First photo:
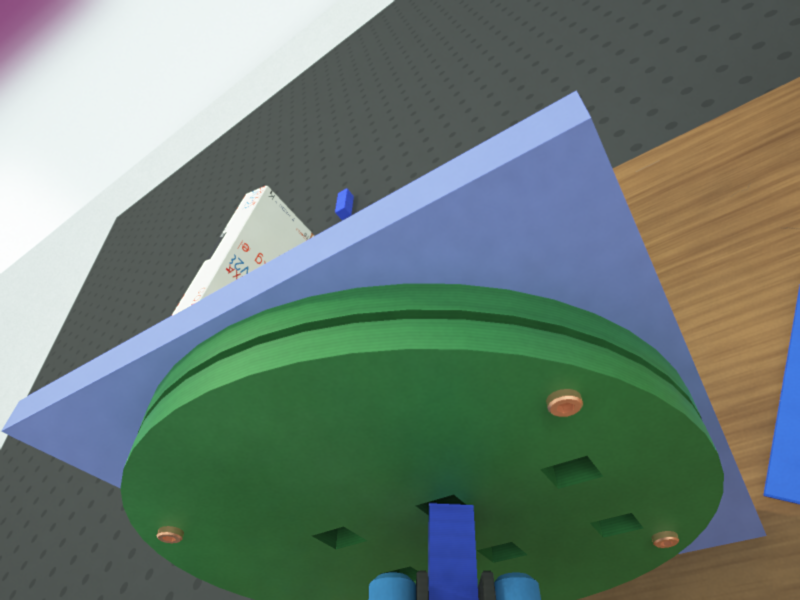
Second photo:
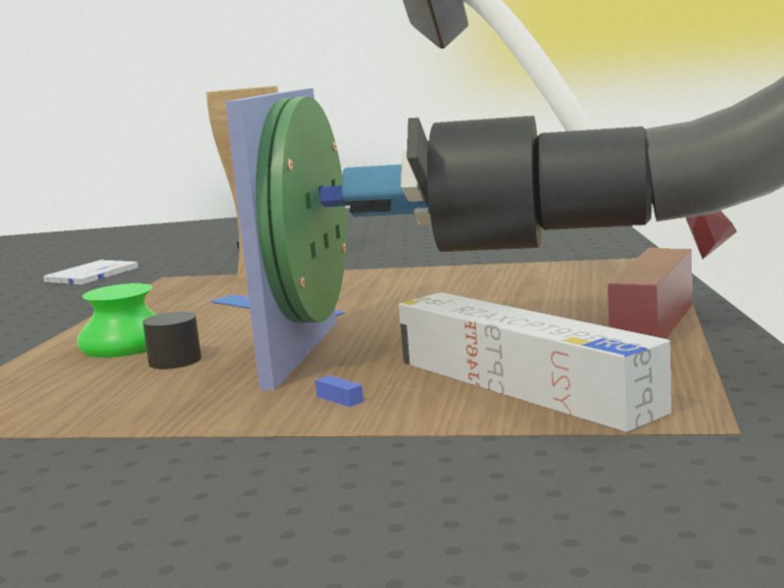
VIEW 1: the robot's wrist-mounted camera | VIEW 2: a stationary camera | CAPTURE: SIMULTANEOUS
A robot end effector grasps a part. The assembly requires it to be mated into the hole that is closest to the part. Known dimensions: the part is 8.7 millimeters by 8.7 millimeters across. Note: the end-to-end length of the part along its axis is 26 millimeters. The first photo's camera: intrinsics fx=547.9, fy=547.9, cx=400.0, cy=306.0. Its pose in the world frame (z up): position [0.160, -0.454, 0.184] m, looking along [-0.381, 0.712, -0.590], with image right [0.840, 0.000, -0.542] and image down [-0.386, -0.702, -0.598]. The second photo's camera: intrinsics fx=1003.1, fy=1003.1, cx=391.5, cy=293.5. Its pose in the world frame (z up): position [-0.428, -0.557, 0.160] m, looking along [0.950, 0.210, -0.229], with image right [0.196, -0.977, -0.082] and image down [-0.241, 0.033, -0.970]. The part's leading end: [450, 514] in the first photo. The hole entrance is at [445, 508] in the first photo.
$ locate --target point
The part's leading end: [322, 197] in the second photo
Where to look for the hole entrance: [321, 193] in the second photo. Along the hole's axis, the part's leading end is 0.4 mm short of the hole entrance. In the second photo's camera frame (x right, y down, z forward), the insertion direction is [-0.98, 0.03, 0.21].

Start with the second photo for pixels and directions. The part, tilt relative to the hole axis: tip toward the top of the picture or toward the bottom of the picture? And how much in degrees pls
down, 1 degree
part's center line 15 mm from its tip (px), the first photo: [451, 592]
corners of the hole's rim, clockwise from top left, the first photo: [414, 505], [453, 494], [474, 511], [437, 521]

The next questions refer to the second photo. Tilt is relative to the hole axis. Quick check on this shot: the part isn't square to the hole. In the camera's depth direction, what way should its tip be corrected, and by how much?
Toward the camera, 2°

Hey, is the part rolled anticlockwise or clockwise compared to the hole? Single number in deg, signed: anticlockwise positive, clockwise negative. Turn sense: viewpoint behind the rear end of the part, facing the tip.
-33

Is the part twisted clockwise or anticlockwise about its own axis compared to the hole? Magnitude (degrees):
clockwise, 33 degrees

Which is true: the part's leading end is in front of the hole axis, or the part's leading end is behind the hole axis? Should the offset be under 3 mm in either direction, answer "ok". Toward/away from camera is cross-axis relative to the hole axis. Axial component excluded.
ok

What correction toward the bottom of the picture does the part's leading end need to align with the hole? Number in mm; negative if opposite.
-2.0

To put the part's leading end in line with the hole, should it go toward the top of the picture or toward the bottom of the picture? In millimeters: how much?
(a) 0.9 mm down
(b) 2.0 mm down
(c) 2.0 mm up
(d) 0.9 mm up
c
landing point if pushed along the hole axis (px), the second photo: [321, 197]
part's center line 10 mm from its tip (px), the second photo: [339, 196]
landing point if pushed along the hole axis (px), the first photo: [450, 512]

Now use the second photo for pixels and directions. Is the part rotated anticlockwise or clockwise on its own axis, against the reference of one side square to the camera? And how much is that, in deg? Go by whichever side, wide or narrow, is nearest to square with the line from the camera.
Hard to tell from this view: somewhere between 39 degrees clockwise and 9 degrees clockwise. A closer look or another angle would help.
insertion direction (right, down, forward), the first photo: [0.00, -0.70, 0.71]
